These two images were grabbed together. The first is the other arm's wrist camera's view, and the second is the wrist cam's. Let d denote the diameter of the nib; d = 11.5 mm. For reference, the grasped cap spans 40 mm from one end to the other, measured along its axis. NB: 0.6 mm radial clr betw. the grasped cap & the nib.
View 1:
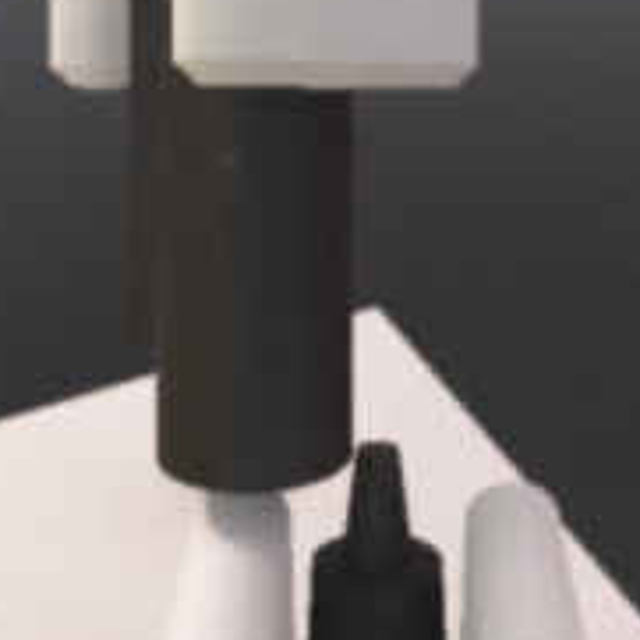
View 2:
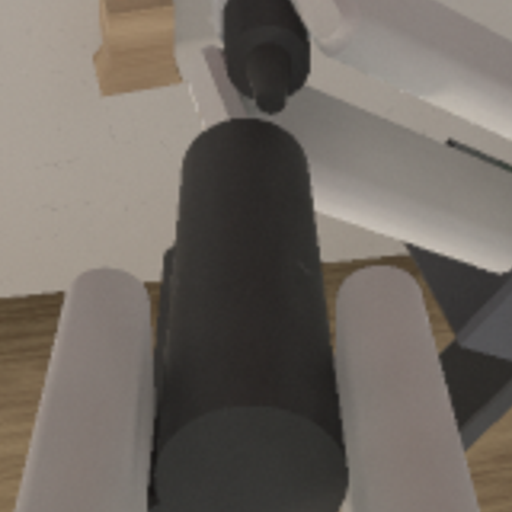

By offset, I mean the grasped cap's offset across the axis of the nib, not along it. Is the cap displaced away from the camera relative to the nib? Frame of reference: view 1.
No
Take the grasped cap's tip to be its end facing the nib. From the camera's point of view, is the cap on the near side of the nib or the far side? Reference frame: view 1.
The near side.
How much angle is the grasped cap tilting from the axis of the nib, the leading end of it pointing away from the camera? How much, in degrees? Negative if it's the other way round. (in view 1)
0.0
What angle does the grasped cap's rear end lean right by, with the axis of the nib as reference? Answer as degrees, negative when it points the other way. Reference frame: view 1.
0.0
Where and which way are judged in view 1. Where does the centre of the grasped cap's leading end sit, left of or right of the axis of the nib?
Left
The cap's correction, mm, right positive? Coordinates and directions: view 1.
9.3 mm
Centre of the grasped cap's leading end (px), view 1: x=255, y=457
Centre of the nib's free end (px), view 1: x=377, y=447
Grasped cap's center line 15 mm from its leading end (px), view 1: x=256, y=257
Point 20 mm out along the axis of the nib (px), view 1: x=379, y=190
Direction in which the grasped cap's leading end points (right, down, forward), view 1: [-0.01, 1.00, 0.00]
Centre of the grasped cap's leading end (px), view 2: x=245, y=171
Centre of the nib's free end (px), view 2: x=271, y=101
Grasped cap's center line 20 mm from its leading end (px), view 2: x=247, y=295
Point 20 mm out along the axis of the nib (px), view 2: x=279, y=213
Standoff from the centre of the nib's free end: 0.2 mm
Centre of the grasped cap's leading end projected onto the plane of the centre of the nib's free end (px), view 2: x=245, y=171
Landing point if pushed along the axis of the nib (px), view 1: x=255, y=459
